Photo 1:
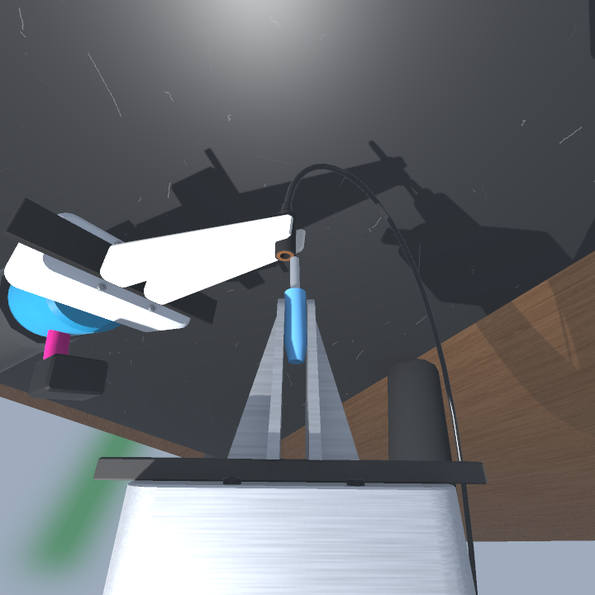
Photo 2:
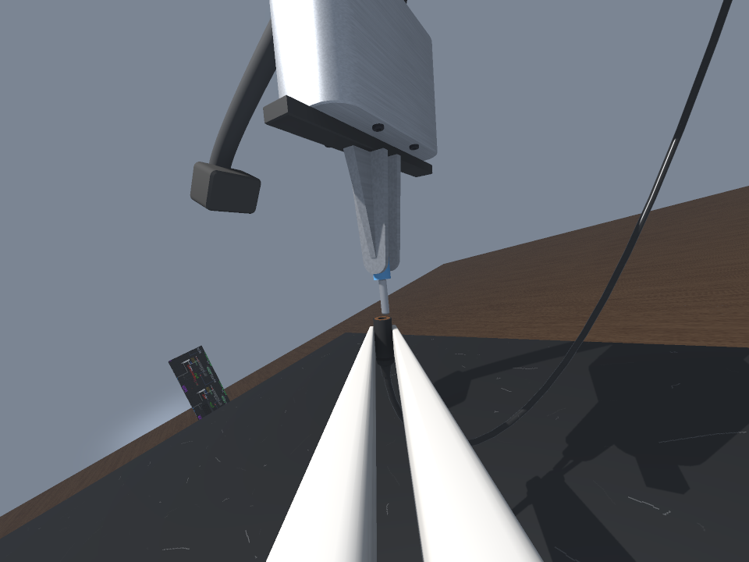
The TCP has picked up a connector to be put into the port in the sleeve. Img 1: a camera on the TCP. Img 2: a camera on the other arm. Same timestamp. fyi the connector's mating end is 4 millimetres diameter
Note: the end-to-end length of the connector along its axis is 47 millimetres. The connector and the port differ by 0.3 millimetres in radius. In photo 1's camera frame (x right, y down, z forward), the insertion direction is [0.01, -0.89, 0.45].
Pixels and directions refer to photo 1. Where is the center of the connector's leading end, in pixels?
(294, 258)
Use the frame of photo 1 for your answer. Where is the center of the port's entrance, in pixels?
(285, 256)
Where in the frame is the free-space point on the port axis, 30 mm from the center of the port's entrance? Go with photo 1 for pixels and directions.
(282, 318)
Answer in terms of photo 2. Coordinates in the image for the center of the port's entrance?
(382, 318)
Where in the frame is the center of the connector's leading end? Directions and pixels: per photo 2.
(385, 313)
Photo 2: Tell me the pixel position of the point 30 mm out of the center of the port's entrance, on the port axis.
(377, 258)
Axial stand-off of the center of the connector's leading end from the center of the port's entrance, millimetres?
1 mm
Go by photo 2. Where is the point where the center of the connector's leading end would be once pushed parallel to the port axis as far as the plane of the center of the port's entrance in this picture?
(385, 316)
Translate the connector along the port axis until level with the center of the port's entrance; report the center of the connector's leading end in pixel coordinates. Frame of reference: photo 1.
(294, 255)
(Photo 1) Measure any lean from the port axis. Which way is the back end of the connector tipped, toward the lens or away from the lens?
Toward the lens
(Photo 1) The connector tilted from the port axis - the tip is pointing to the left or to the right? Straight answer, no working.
left
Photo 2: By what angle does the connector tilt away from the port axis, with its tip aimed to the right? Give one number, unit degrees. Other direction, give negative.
1.6
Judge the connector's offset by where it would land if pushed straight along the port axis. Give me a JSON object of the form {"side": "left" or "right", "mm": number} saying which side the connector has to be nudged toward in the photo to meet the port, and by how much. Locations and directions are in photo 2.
{"side": "left", "mm": 2}
